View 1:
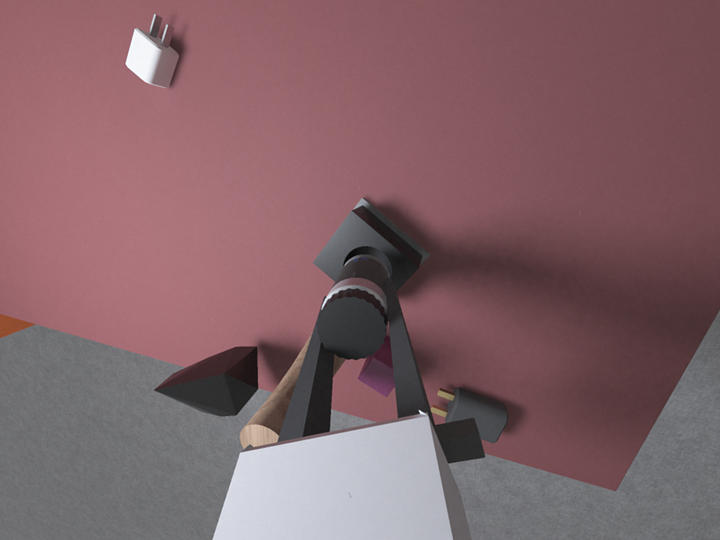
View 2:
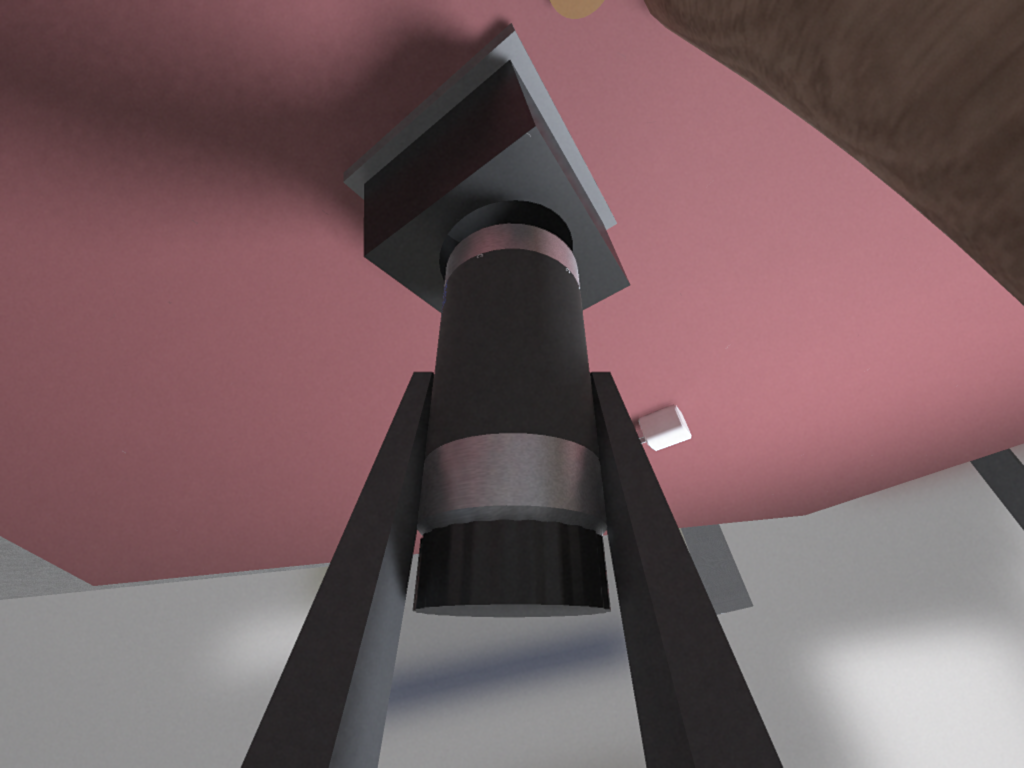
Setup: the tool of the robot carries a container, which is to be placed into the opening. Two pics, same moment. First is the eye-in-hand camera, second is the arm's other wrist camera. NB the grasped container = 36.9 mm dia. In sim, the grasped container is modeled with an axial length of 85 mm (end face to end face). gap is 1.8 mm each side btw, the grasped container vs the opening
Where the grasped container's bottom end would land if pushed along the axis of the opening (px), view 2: (507, 254)
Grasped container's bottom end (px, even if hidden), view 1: (365, 277)
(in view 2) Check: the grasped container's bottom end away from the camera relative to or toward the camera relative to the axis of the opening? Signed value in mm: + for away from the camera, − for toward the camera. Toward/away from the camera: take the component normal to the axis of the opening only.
-2
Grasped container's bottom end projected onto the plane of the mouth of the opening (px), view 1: (367, 273)
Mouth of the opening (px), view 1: (367, 270)
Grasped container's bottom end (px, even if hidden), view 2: (511, 273)
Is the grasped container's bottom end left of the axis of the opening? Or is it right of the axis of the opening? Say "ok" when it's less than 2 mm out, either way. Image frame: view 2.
ok
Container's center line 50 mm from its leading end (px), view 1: (358, 302)
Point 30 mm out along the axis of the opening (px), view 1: (356, 284)
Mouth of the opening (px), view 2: (507, 260)
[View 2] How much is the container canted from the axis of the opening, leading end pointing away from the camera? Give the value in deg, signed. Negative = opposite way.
2
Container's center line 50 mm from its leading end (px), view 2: (511, 434)
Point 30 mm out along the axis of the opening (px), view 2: (526, 339)
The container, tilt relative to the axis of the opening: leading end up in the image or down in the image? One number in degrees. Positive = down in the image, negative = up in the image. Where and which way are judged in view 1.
3
